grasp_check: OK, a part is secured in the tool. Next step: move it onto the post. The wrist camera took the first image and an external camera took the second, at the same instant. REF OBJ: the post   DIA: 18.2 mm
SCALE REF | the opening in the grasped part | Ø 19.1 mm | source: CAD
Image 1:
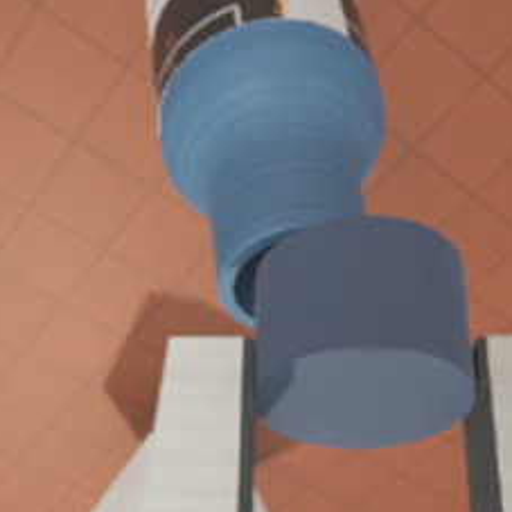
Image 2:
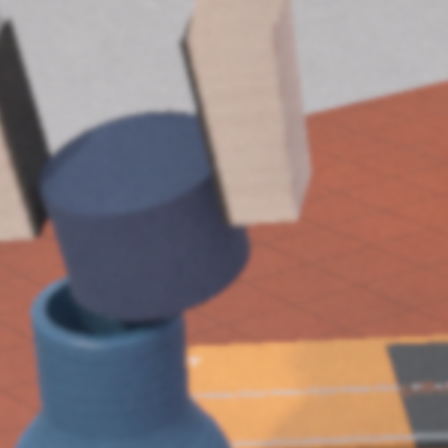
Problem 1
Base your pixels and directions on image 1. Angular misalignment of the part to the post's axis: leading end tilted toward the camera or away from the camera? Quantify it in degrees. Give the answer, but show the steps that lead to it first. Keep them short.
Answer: If it were straight, the part would be seen about 50° from end-on
It's seen about 55° from end-on
Its back end leans 55 - 50 = 5° away from the camera, so its leading end points toward the camera
Final answer: 5° toward
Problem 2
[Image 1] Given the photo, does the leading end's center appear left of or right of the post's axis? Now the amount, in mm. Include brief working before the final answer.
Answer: Leading end at (358, 279), post at (298, 283)
Gap along the axis ≈ 3.4 mm
Pushed straight on, it lands at (353, 255)
Its miss has a component of 58.8 px right
Scale that way ≈ 9.22 px/mm
Offset = 58.8 / 9.22 = 6.4 mm
Final answer: 6.4 mm right
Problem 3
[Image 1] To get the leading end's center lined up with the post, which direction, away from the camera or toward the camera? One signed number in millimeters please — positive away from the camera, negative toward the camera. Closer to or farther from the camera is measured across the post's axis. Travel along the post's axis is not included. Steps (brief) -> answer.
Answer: Image 1: leading end at (358, 279), post at (298, 283)
Image 2: leading end at (160, 266), post at (107, 303)
Let g be the gap along the axis, d the offset away from image 1's camera, and s the offset to the right in image 1
s ≈ 6.4 mm
In image 1 it looks 0.8 mm out along the axis: 0.76 g + 0.65 d - 0.03 s = 0.8
In image 2 it looks 3.8 mm out along the axis: 0.86 g - 0.5 d - 0.07 s = 3.8
Solving: g = 3.5 mm, d = -2.5 mm
Final answer: 2.5
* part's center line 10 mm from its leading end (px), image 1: (360, 361)
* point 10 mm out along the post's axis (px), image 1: (311, 355)
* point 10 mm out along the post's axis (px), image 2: (100, 229)
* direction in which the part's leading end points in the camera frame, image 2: [0.25, 0.80, 0.55]
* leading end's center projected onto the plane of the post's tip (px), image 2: (162, 291)
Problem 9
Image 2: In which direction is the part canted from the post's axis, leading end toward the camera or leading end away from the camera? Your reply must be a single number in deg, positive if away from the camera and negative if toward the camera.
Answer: 3
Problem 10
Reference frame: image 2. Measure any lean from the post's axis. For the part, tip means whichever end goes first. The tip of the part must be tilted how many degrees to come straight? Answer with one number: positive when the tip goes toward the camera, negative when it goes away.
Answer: +3°
